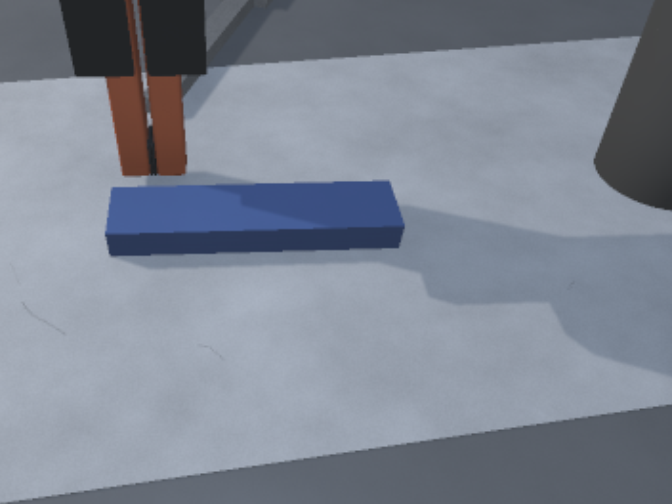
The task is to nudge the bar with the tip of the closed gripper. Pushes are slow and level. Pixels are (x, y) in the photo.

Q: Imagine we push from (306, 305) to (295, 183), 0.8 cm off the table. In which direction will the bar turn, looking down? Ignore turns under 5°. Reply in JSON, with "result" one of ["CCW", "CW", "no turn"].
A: {"result": "CCW"}
